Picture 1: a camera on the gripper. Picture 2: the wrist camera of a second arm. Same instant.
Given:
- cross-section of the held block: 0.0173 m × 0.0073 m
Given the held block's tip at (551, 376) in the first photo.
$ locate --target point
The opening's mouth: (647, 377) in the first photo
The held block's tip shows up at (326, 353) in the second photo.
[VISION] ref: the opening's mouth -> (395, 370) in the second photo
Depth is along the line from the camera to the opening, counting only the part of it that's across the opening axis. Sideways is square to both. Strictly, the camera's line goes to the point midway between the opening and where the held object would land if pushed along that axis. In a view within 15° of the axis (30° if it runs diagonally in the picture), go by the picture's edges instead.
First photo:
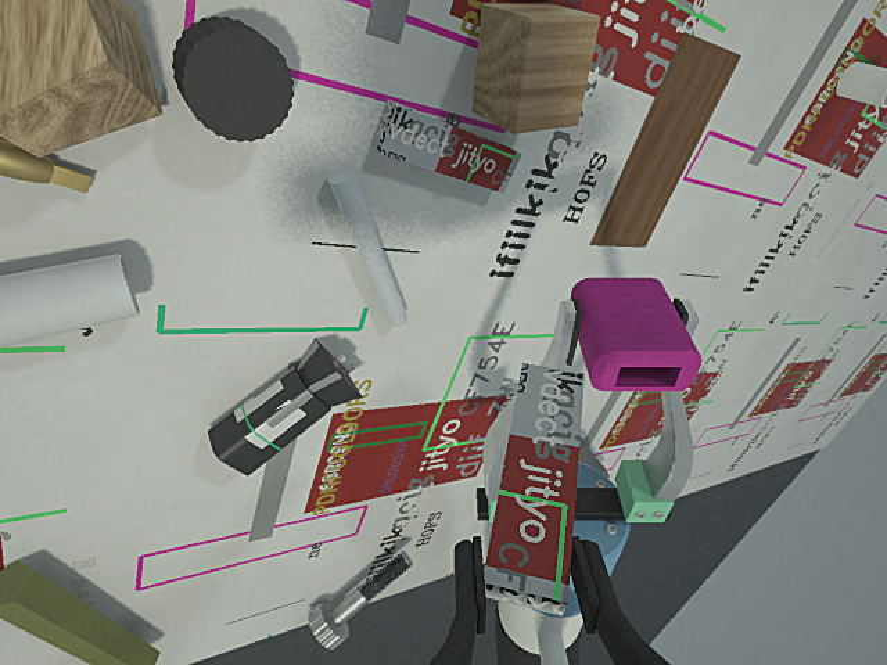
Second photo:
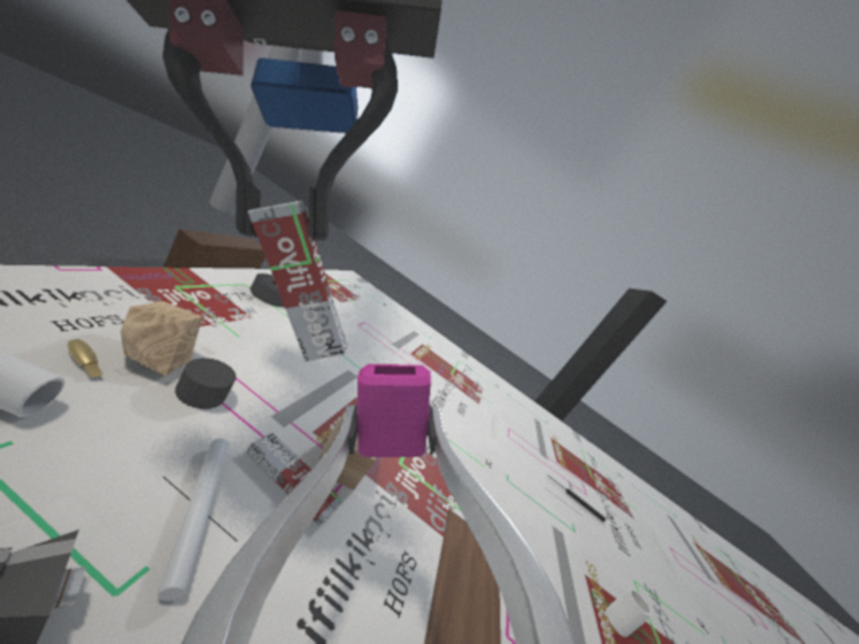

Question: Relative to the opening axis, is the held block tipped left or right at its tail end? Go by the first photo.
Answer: Left
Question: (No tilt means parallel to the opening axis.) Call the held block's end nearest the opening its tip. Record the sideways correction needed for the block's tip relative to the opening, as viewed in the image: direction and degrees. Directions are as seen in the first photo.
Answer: Left, 14°
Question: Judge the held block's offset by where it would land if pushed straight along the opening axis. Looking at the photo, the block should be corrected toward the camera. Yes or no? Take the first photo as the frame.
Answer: No
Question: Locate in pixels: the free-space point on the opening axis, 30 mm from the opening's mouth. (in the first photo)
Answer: (681, 460)
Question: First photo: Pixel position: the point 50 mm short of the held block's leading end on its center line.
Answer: (529, 544)
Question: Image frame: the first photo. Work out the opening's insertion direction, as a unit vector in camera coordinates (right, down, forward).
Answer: [0.00, -0.64, 0.77]
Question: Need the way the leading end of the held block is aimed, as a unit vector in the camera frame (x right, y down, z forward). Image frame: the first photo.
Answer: [0.23, -0.69, 0.69]
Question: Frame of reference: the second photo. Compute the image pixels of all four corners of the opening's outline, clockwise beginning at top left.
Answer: (374, 365), (415, 366), (416, 375), (373, 374)
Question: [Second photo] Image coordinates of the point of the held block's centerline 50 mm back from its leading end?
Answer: (287, 239)
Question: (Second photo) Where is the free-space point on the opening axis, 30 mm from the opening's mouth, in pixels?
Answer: (397, 304)
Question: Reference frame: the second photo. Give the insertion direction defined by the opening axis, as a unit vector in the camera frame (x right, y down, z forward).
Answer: [-0.07, 0.94, 0.34]
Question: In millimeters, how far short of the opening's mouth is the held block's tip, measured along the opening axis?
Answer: 5 mm
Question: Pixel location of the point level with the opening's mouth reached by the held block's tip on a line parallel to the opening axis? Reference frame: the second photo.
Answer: (327, 363)
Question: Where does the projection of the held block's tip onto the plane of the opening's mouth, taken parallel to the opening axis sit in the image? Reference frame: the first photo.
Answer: (549, 364)
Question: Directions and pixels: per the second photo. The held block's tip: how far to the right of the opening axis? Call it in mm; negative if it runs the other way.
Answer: -29
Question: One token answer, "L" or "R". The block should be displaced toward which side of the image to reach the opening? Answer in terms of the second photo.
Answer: R
